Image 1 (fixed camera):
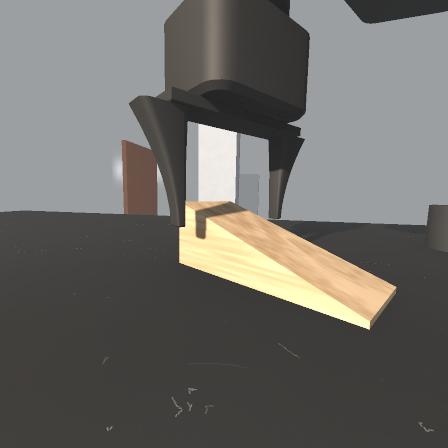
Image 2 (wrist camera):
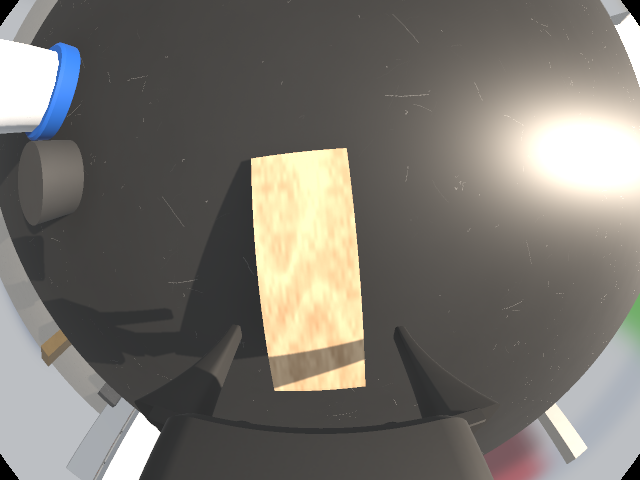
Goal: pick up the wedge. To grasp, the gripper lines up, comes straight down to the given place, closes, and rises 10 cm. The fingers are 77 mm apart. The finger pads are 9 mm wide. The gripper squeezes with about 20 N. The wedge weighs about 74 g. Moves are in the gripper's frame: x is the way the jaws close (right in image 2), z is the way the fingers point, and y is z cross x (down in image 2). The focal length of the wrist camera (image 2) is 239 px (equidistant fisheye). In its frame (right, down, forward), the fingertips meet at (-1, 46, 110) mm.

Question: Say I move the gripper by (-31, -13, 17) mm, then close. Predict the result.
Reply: A finger hits the wedge on the way in.

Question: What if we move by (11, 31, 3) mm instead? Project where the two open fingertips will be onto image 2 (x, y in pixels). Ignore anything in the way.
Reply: (269, 369) and (401, 367)

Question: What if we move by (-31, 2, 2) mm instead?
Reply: (190, 325) and (332, 335)

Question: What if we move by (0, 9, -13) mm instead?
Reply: (237, 360) and (397, 362)
